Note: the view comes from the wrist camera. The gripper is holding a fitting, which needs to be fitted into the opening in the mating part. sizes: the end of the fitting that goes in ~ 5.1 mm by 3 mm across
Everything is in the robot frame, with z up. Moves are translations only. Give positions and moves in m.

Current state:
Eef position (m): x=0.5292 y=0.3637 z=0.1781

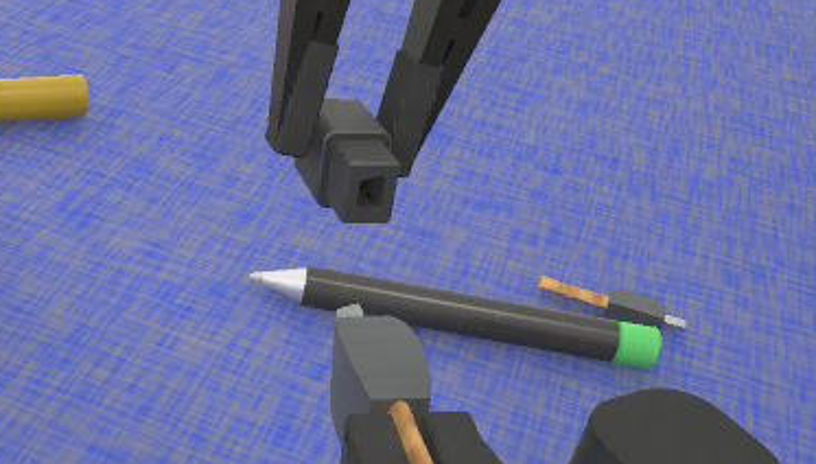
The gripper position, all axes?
x=0.5292 y=0.3637 z=0.1781
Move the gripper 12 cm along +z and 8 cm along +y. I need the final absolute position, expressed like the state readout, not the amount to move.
x=0.5292 y=0.4437 z=0.2981
